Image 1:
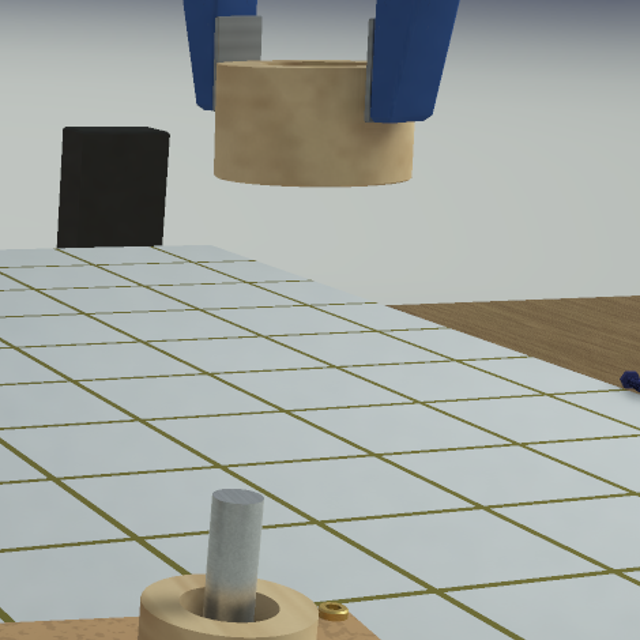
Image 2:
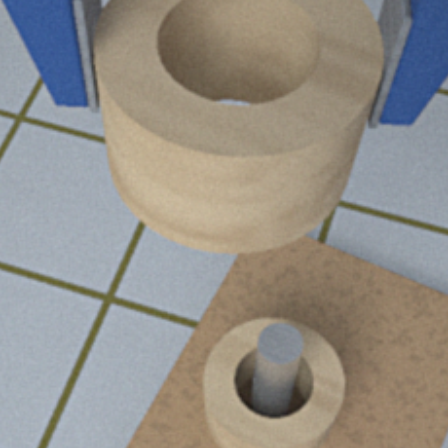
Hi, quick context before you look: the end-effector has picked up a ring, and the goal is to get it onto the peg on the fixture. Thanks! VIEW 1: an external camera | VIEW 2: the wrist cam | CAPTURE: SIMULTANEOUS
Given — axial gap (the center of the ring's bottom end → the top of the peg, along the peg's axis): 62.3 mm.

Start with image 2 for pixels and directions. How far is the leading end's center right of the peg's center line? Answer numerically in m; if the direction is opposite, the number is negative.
-0.012
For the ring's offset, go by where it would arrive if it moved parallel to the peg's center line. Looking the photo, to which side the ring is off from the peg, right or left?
Left
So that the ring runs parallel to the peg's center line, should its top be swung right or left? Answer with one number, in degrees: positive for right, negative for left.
-3
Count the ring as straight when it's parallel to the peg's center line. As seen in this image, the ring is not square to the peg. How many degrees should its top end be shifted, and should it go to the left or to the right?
3 degrees, to the left
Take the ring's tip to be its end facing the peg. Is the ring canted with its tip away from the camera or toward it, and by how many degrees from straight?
Tip toward the camera, 2°
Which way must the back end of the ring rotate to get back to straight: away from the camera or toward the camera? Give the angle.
Toward the camera, 2°
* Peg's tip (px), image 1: [238, 496]
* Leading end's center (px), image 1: [311, 176]
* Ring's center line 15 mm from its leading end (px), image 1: [315, 90]
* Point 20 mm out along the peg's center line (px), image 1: [246, 394]
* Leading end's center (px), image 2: [229, 152]
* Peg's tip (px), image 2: [280, 343]
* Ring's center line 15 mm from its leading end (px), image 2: [236, 71]
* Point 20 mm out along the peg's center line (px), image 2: [288, 299]
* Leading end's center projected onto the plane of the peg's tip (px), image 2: [226, 338]
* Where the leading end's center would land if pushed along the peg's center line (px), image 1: [281, 513]
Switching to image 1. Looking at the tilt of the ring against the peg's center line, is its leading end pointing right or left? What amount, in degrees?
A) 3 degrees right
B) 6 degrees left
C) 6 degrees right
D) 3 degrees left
A
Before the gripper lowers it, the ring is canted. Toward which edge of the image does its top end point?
Left
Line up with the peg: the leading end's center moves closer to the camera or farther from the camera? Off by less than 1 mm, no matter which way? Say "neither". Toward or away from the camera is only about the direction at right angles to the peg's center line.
Farther
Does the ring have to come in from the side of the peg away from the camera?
No
